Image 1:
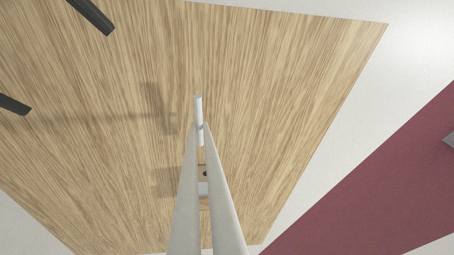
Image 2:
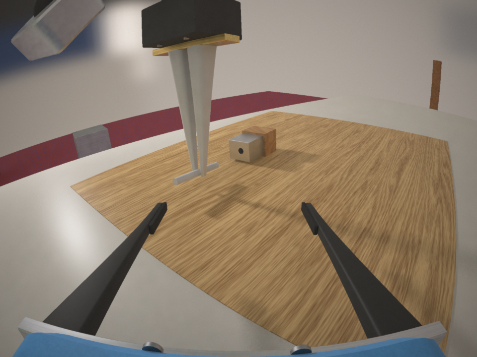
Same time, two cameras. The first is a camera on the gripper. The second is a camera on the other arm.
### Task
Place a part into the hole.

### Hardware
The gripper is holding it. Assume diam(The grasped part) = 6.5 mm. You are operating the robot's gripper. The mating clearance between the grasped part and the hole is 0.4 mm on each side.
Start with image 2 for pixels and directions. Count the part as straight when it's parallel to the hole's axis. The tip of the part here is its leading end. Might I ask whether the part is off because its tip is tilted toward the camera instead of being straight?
No
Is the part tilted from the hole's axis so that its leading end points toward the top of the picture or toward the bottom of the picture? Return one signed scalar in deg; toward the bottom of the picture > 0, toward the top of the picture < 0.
+4
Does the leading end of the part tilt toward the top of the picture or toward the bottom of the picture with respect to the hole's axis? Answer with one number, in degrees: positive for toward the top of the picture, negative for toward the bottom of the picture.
-4
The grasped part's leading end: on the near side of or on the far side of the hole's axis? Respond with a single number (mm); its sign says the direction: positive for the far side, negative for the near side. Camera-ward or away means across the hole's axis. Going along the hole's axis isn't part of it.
-4.2
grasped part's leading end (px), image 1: [200, 143]
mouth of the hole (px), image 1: [205, 173]
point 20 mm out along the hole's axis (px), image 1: [205, 162]
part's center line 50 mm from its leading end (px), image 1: [197, 102]
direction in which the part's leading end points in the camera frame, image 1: [-0.05, 0.72, 0.69]
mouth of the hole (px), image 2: [240, 151]
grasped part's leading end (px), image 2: [216, 165]
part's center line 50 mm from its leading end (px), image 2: [180, 179]
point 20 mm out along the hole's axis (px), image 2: [230, 156]
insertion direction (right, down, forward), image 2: [0.59, -0.38, 0.71]
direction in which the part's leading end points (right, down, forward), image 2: [0.59, -0.30, 0.75]
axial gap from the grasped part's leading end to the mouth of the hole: 48.5 mm
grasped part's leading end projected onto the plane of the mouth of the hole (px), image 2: [243, 150]
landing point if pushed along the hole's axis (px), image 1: [201, 174]
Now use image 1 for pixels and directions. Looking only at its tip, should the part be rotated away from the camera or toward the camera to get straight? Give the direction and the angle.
Toward the camera, 5°
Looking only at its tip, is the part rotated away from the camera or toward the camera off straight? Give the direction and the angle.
Away from the camera, 5°
